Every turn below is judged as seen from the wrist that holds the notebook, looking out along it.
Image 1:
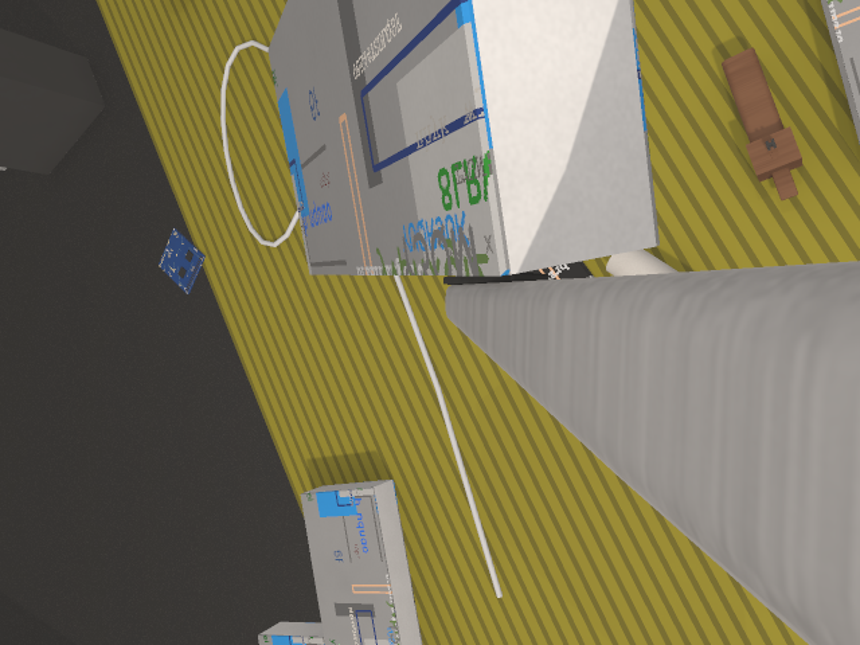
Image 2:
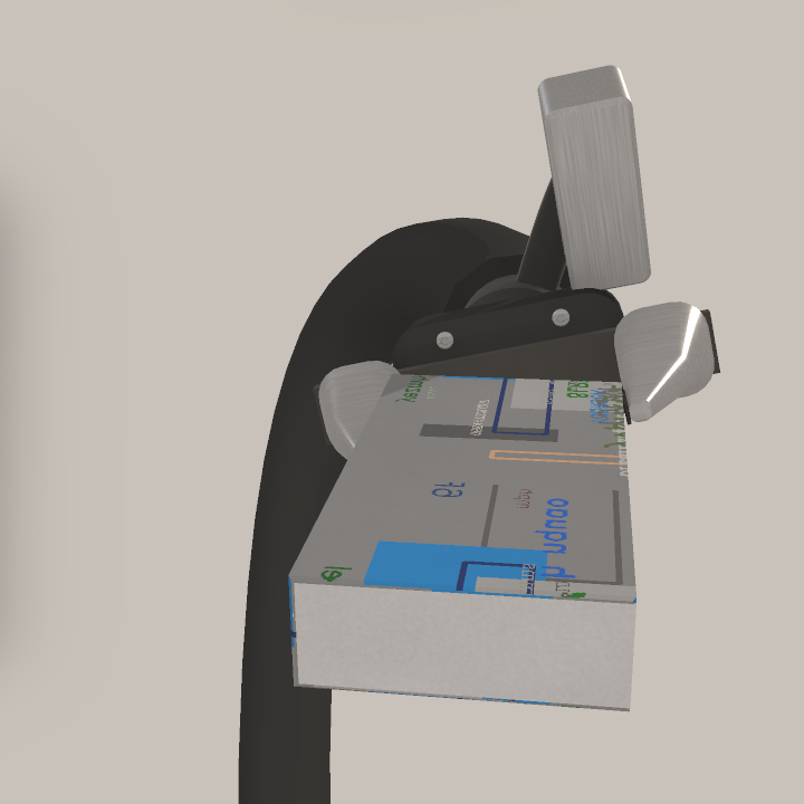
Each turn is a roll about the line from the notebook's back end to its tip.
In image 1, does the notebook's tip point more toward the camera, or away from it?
Away
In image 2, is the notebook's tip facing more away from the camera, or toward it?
Toward
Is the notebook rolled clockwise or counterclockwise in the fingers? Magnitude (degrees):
13° counterclockwise
